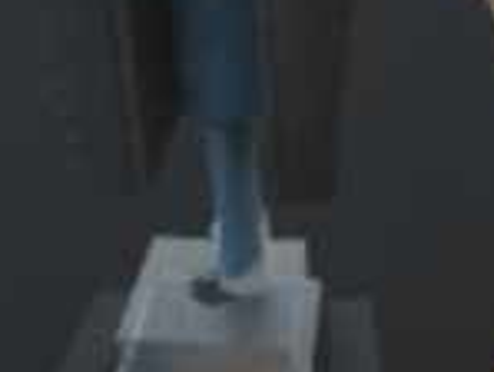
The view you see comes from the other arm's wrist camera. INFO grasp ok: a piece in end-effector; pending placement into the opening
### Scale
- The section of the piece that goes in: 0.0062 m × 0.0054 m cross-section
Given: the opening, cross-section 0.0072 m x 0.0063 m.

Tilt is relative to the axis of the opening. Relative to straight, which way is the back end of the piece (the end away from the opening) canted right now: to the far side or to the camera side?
Far side
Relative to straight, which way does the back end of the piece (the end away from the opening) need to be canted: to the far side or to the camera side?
Camera side
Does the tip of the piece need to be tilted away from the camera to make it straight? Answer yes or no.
yes
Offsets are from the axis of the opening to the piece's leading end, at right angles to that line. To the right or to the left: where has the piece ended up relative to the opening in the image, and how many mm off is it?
To the right, 3.5 mm
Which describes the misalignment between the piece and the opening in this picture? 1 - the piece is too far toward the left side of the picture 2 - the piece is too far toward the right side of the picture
2
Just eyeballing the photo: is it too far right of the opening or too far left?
It's too far right.
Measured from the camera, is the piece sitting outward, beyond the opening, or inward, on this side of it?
Inward
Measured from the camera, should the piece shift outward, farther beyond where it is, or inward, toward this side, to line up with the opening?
Outward
